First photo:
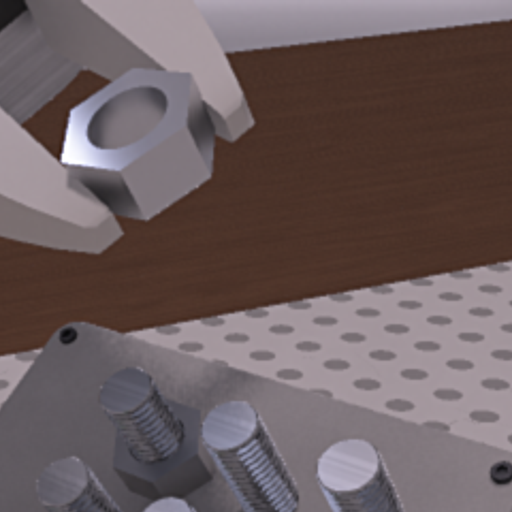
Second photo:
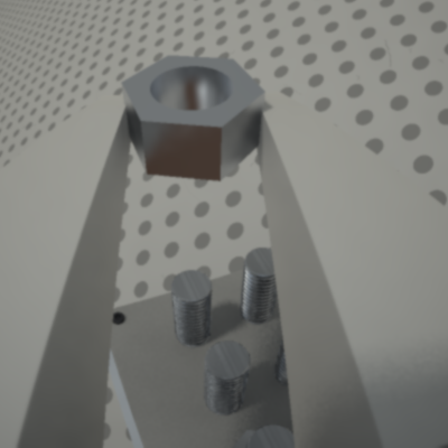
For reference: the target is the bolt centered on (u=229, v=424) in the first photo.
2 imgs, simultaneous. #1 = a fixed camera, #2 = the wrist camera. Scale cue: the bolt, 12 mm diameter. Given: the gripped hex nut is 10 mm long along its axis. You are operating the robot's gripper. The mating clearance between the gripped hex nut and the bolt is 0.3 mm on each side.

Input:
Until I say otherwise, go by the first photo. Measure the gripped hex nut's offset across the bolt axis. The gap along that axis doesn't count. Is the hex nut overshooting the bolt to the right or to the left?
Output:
right

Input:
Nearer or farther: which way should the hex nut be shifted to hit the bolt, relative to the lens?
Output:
Farther
